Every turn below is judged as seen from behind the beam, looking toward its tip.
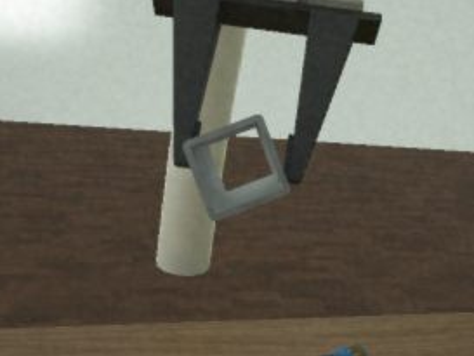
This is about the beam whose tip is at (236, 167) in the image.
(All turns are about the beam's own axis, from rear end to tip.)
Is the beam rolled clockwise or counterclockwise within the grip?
Clockwise
